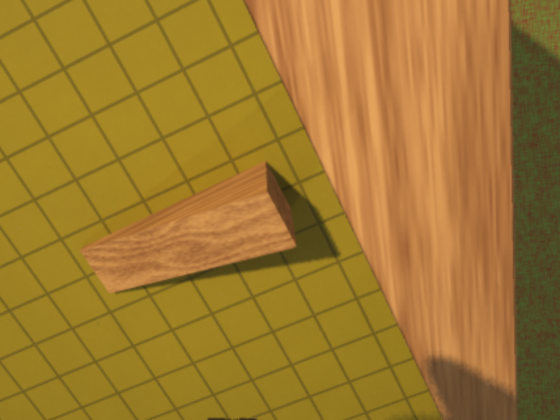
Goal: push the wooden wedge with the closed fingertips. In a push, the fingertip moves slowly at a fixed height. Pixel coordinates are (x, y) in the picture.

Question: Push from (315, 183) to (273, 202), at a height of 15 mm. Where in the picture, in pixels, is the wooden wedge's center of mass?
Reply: (208, 228)

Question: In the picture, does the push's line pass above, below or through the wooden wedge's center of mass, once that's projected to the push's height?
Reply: Through it

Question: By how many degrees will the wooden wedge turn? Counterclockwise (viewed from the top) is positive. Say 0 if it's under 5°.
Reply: 0
